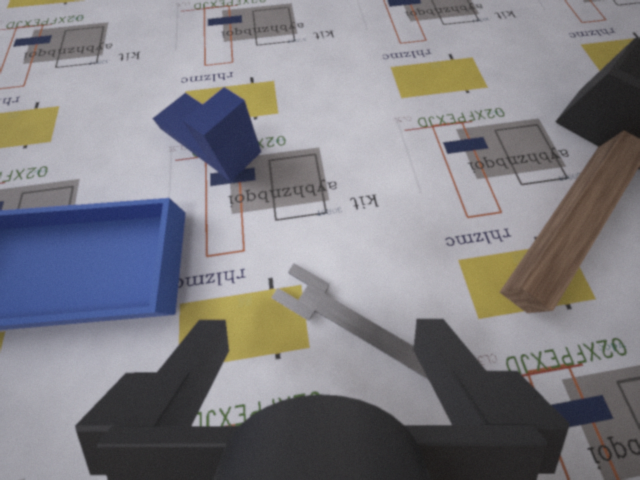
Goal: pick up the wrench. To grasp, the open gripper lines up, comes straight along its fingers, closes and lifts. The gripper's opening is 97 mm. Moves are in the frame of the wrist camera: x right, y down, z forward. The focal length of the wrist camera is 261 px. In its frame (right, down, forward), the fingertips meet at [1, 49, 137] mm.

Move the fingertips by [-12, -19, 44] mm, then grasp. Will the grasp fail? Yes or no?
Yes
